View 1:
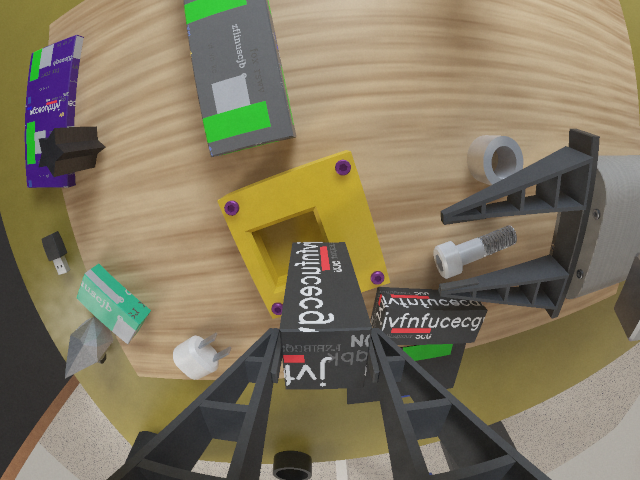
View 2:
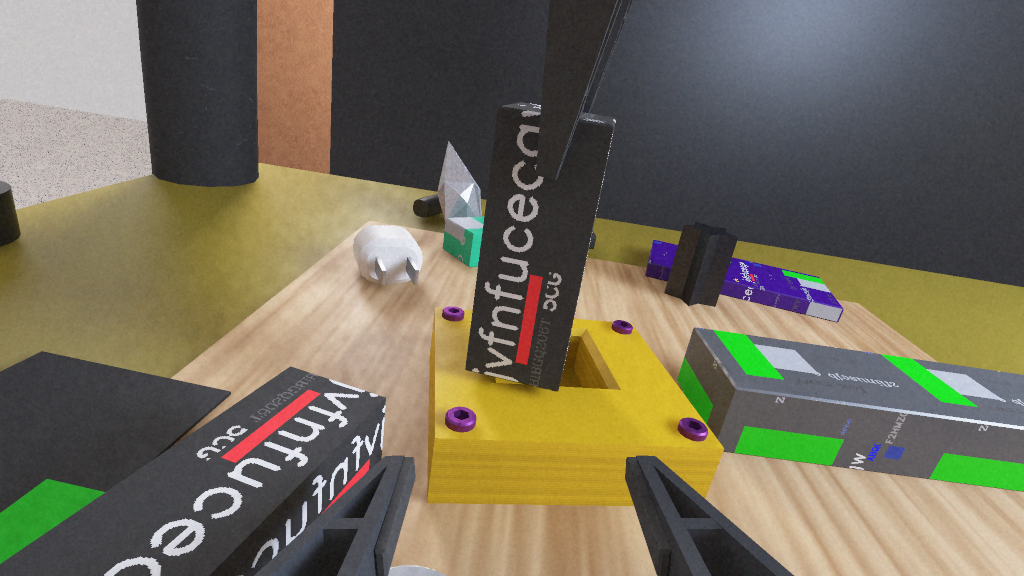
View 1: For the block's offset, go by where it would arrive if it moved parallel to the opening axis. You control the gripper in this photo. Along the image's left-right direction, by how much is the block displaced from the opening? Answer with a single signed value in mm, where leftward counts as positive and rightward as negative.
-12 mm

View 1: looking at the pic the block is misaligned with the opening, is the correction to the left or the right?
to the left

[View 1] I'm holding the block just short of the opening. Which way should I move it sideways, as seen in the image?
Left.

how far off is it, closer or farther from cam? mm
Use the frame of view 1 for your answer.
farther, 5 mm

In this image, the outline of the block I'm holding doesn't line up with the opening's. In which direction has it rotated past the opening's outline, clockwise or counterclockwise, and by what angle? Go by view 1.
Clockwise, 19°.

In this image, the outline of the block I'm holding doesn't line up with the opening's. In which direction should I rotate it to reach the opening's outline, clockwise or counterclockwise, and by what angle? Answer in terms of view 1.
Counterclockwise, 19°.

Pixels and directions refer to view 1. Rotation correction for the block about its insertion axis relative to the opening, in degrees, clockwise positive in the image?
-19
